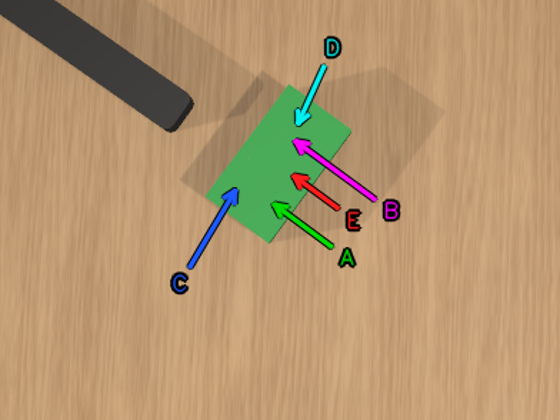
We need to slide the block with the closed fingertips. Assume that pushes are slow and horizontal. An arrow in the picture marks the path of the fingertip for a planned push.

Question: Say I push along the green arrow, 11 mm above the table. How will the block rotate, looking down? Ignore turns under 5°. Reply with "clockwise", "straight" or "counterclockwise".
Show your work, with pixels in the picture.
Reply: The push goes from (331, 246) to (274, 204).
In the picture, it goes mostly left.
The center of mass is at (279, 164).
The push's line passes below the center of mass.
Pushing left, below the center of mass, turns it clockwise.
Answer: clockwise
